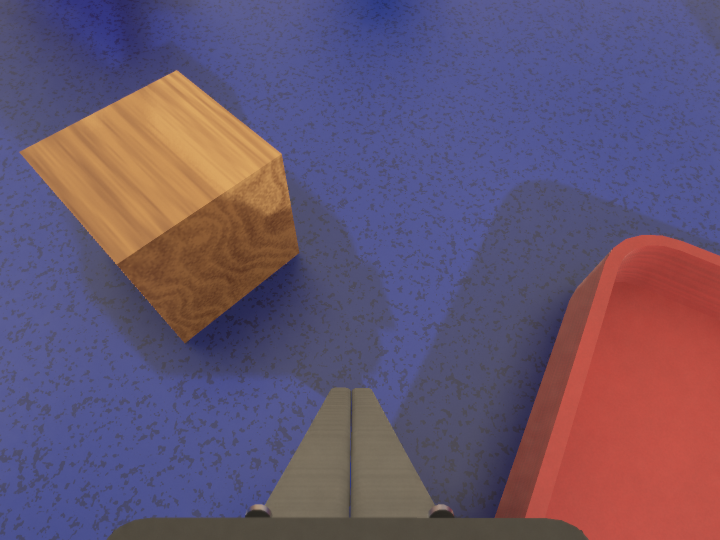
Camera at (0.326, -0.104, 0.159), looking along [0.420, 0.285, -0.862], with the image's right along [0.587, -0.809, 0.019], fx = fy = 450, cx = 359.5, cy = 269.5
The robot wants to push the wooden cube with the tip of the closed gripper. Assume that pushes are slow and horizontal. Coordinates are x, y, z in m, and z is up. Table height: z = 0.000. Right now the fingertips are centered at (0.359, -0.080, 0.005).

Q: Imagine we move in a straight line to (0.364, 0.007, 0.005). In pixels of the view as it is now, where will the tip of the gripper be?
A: (185, 257)

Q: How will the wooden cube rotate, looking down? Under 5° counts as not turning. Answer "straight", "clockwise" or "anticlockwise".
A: clockwise

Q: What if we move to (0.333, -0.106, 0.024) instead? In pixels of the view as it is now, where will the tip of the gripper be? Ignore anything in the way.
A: (372, 518)

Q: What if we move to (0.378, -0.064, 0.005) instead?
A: (347, 329)
